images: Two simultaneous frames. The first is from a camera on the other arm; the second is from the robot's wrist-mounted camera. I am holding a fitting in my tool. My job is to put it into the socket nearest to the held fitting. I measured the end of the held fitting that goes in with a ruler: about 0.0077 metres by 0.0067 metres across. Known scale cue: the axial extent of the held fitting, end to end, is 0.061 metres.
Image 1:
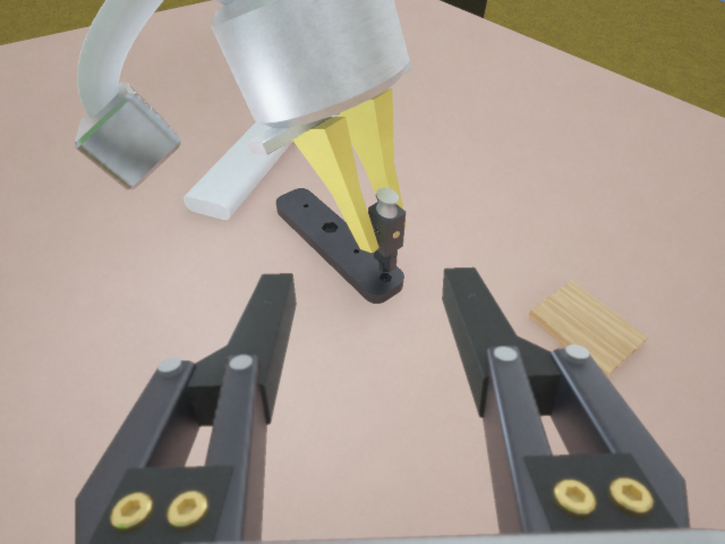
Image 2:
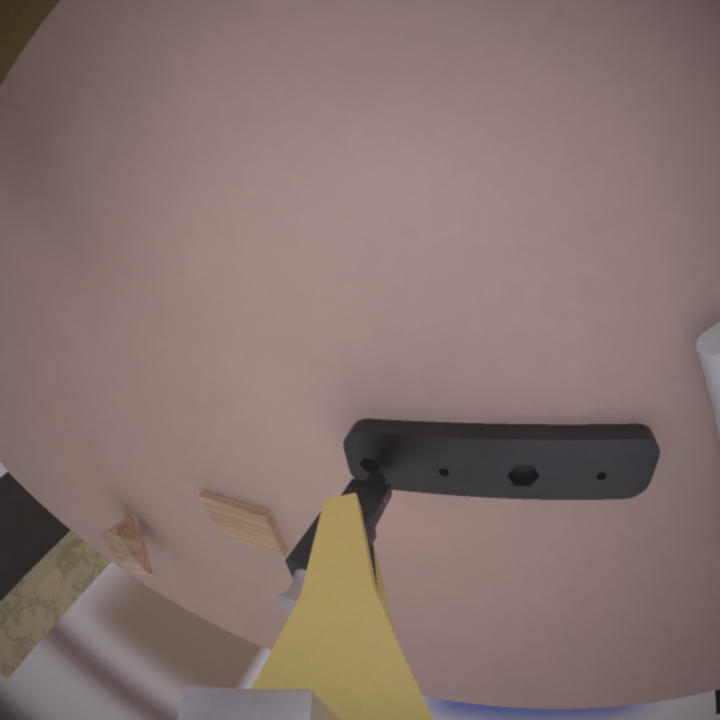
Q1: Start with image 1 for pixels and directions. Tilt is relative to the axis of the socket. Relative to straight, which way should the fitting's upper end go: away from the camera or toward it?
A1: Its upper end should go away from the camera.

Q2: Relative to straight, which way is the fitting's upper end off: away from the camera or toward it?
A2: Its upper end is off toward the camera.

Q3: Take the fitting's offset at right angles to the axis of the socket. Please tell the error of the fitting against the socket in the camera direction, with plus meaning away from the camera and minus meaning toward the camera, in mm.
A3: +5 mm
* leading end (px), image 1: (384, 268)
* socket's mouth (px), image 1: (385, 277)
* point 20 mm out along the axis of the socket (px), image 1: (387, 255)
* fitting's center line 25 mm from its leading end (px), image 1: (385, 241)
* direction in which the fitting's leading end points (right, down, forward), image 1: [0.02, 0.60, 0.80]
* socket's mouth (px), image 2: (369, 465)
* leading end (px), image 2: (377, 477)
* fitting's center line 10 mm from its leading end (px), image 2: (367, 494)
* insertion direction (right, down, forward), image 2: [0.34, -0.44, 0.83]
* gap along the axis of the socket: 4 mm
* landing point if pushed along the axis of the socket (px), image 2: (380, 471)
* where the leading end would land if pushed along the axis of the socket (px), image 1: (384, 272)

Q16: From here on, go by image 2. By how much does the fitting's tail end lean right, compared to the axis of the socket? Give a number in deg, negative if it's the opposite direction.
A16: -4
